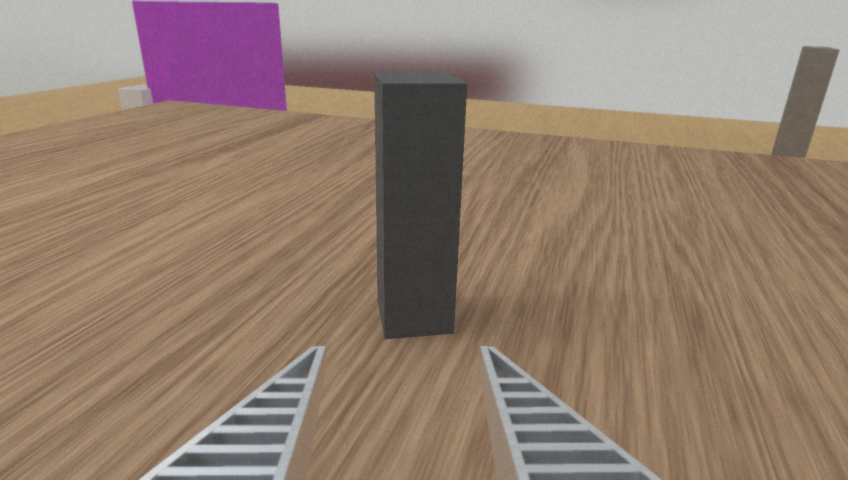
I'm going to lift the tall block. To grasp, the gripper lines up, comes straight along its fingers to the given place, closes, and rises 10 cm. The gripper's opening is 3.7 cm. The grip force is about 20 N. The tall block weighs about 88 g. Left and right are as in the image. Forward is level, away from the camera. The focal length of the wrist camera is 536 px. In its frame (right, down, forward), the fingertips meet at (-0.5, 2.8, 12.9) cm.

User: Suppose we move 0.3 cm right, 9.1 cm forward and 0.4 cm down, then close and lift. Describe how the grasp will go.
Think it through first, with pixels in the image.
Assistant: Open fingertips: (372, 227) and (465, 228)
Their height above the table: 4.8 cm
Way in: clear.
The fingers overlap it by 0.8 cm from their tips.
Width at the pads: 3.0 cm
Once gripped, the pads press on it head-on.
Weight: about 88 g
Center of mass: (415, 208)
The pads can hold that.
Answer: It's held firmly, and lifts cleanly.

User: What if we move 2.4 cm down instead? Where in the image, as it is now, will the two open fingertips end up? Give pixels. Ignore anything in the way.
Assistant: (330, 432) and (473, 432)
